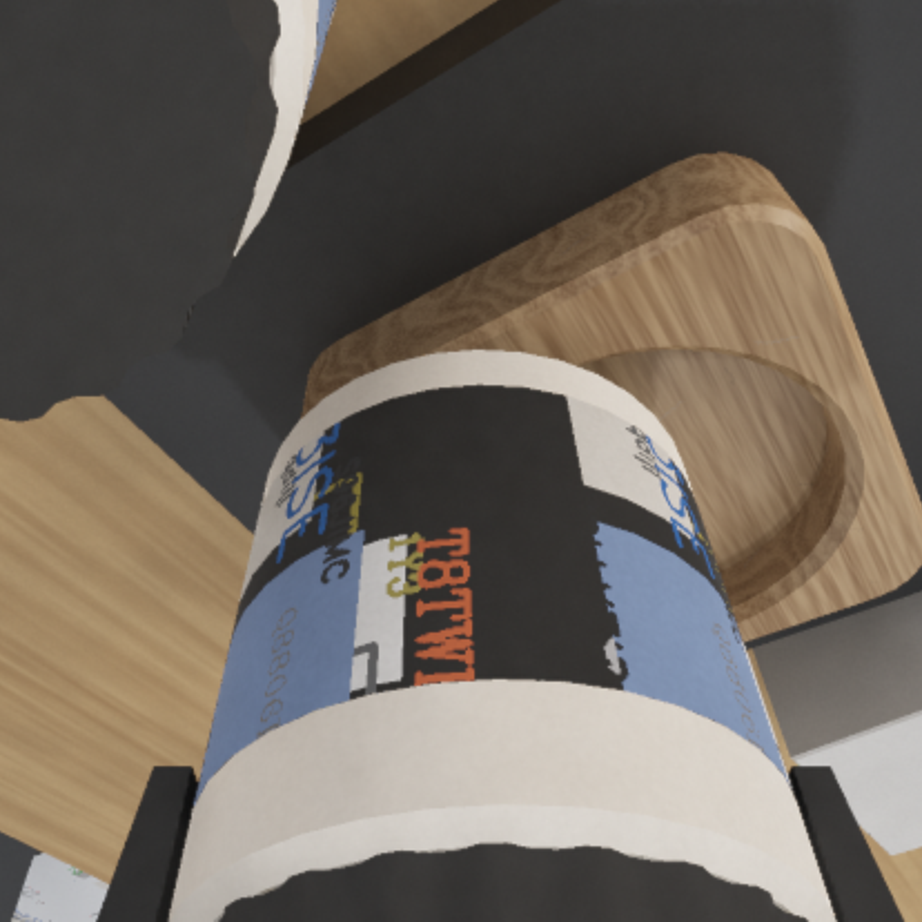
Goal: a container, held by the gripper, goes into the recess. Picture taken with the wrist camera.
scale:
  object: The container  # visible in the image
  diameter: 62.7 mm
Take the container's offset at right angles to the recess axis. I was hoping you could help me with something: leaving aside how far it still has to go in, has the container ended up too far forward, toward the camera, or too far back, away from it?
forward
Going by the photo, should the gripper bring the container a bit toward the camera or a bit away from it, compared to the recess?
A bit away from the camera, 12 mm.
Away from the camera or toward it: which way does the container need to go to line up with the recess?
away
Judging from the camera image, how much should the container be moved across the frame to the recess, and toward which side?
26 mm toward the right
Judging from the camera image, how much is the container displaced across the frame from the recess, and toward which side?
26 mm toward the left
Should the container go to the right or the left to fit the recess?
It should go to the right.
